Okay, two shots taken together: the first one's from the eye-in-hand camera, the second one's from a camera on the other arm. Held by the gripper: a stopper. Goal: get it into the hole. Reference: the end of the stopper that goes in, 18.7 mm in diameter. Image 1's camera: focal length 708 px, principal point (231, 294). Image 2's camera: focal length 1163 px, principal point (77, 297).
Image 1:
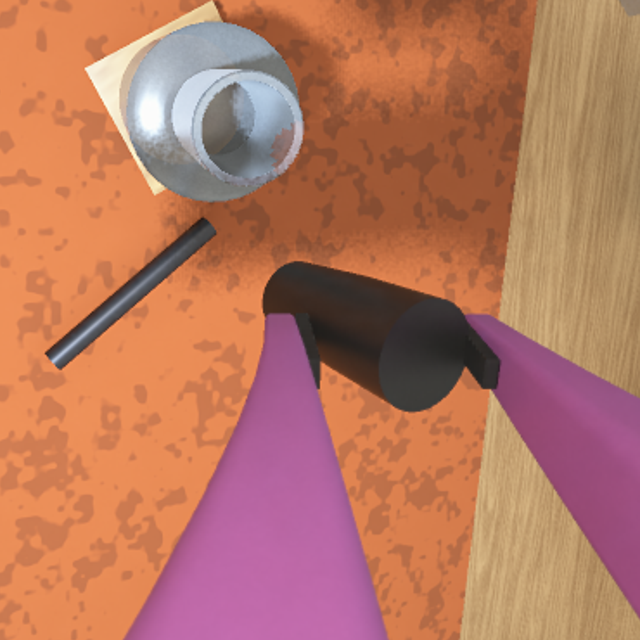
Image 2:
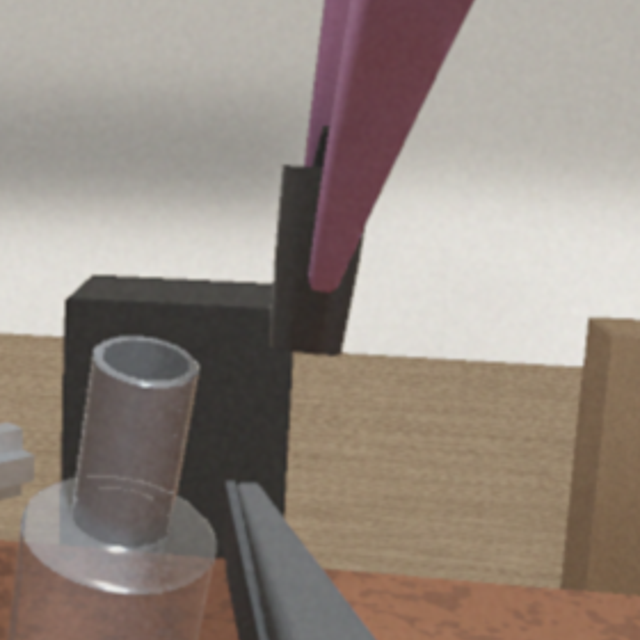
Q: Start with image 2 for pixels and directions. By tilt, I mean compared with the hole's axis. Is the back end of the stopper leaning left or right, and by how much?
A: Left, 3.9°

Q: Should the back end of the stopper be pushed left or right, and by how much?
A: Right, 3.9°

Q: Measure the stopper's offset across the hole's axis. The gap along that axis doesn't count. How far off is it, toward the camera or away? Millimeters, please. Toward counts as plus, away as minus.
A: -13.2 mm

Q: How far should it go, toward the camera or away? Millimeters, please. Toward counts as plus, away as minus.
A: +13.2 mm

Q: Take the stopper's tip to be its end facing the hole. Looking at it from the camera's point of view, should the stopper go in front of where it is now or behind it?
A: front

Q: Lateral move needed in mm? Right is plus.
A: -33.6 mm

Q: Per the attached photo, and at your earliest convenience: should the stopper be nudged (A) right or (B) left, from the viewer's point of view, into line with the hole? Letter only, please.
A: B

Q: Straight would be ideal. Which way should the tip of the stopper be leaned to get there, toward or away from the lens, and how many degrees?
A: Away from the lens, 17.9°

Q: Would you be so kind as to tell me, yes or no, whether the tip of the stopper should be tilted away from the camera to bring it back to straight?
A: Yes

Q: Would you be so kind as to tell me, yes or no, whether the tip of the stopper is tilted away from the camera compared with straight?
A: No
